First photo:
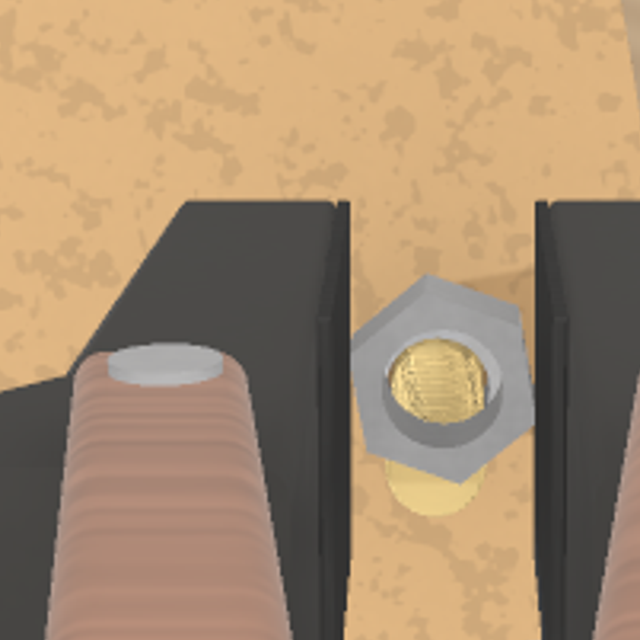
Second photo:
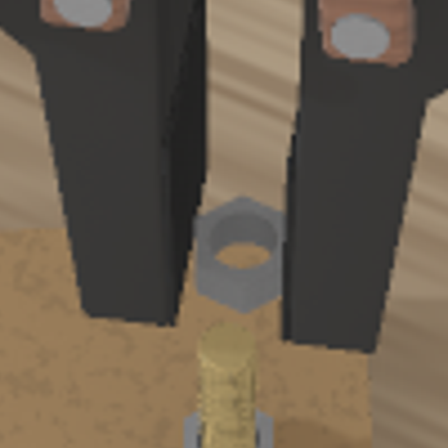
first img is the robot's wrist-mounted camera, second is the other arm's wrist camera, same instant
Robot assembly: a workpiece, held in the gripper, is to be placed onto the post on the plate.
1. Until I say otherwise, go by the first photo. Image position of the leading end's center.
(443, 366)

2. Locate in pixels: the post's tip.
(435, 470)

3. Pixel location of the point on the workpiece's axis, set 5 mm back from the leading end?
(442, 389)

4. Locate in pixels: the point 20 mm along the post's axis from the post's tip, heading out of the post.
(433, 581)

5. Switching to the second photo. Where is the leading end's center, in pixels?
(243, 270)

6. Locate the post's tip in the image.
(227, 345)

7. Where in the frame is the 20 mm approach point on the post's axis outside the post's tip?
(227, 224)

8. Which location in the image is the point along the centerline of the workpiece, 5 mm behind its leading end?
(243, 240)

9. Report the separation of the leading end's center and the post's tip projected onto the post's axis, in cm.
0.31

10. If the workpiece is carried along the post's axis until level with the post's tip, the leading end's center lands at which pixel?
(243, 288)

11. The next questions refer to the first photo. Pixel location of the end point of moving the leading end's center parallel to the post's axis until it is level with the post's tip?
(444, 352)

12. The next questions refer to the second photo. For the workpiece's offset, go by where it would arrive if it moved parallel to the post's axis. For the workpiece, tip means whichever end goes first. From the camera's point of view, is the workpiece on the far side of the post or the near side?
The far side

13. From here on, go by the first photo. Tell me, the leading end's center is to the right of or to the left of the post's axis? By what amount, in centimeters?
0.04 cm right
